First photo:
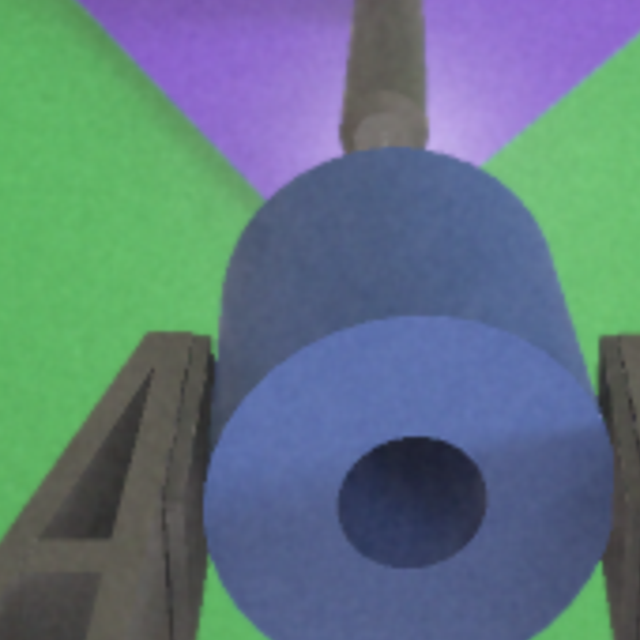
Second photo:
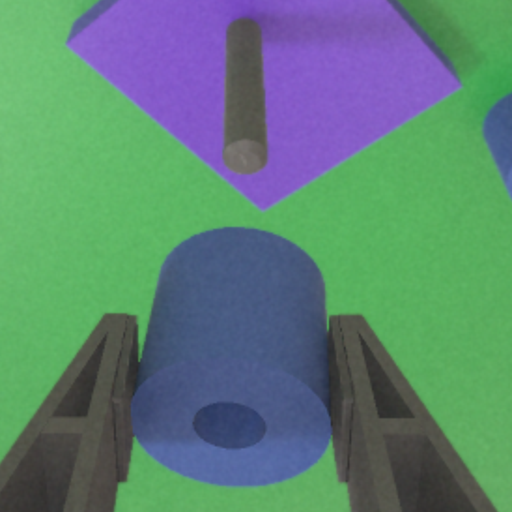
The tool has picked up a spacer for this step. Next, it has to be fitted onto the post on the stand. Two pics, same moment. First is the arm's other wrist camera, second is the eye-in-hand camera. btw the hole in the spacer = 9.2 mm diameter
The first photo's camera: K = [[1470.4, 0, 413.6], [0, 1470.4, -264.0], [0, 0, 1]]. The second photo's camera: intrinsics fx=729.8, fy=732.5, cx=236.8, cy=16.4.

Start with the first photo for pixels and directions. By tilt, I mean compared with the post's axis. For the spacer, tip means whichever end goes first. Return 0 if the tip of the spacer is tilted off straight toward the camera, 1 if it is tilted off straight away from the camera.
0

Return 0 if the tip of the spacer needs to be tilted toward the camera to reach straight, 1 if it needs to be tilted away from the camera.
1

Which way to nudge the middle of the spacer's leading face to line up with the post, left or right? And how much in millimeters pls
1 mm left

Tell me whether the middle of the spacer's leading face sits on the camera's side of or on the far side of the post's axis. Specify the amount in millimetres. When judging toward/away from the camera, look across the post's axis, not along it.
0 mm

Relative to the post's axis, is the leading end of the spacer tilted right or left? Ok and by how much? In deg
4° left
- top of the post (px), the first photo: [383, 140]
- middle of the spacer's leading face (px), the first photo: [390, 300]
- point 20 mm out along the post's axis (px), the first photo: [379, 241]
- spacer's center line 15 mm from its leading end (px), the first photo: [404, 431]
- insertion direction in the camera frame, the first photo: [-0.01, -0.14, 0.99]
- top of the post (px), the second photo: [245, 163]
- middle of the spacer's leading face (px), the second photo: [241, 289]
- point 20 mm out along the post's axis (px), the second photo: [246, 248]
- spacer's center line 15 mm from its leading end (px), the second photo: [233, 378]
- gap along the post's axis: 28 mm
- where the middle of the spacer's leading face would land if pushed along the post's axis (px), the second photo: [240, 160]
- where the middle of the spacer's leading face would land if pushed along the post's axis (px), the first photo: [393, 145]
